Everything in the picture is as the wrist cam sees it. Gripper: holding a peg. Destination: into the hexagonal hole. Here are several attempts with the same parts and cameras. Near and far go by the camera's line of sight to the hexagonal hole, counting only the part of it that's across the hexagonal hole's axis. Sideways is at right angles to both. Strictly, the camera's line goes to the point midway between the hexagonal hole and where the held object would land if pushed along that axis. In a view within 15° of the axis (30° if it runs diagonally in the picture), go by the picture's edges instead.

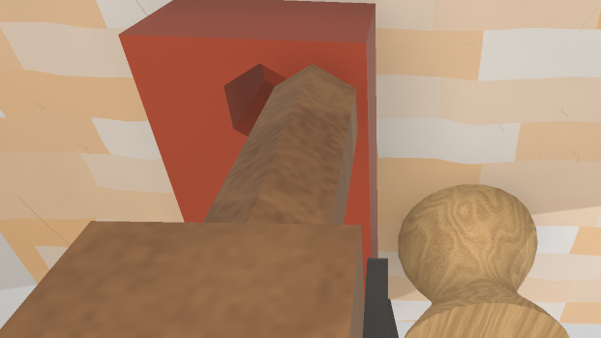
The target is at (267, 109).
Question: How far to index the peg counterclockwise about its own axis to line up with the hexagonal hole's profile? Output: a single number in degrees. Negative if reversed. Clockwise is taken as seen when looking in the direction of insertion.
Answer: 0
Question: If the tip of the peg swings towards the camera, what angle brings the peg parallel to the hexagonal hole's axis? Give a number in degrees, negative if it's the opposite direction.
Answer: 0
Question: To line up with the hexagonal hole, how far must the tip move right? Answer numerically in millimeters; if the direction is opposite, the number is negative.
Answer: -13
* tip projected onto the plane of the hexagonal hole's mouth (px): (319, 104)

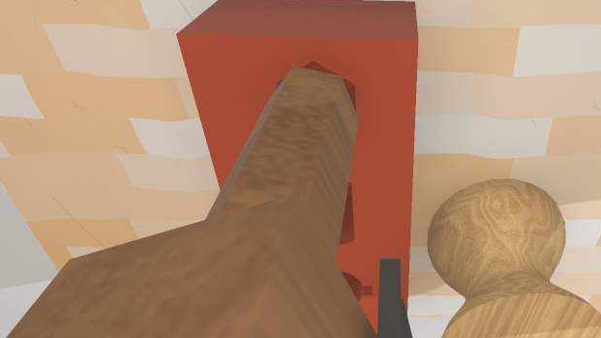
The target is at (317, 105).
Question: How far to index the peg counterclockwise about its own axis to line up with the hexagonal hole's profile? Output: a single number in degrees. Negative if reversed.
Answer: -19
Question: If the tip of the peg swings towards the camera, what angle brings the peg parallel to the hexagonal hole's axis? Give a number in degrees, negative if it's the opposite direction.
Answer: 0
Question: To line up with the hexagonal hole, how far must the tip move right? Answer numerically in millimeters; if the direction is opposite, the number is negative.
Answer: +1
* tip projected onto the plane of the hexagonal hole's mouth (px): (317, 99)
